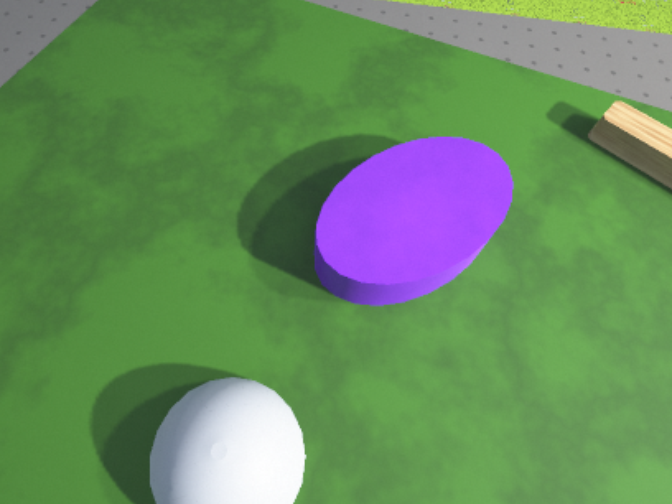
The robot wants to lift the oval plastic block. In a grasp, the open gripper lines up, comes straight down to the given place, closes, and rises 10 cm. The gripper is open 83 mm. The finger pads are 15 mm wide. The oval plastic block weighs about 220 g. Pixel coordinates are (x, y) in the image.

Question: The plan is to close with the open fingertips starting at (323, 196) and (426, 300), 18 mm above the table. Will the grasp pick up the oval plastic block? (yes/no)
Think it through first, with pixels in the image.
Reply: Way in: clear.
The fingers overlap it by 12 mm from their tips.
Width at the pads: 72 mm
Once gripped, the pads press on it about 15° from head-on.
Weight: about 220 g
Center of mass: (412, 217), 32 mm horizontally from the middle of where it's gripped
The pads can hold that.
Answer: yes
